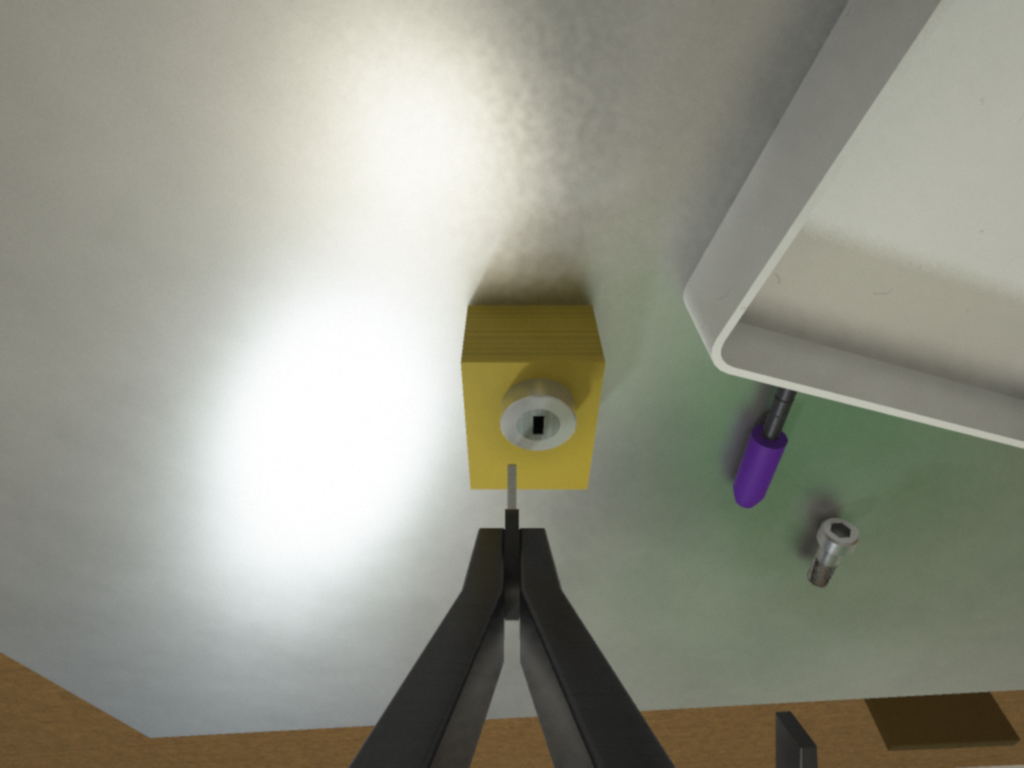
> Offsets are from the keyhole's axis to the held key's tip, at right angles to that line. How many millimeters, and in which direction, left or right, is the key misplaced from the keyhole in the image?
8.2 mm, left

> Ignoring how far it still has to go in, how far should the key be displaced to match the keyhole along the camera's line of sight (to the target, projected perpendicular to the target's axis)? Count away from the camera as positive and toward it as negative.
-16.0 mm

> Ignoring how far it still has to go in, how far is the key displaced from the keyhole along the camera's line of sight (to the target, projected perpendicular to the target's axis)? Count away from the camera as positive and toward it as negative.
+16.0 mm
